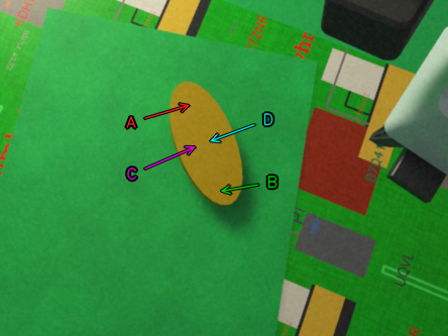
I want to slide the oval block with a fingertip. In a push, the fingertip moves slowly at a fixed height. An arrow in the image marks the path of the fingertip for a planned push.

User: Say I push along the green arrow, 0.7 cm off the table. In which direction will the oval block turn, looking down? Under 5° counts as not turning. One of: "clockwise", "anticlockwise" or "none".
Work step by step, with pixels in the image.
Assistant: The push goes from [258, 184] to [221, 190].
In the image, it goes mostly left.
The center of mass is at [204, 143].
The push's line passes below the center of mass.
Pushing left, below the center of mass, turns it clockwise.
Answer: clockwise
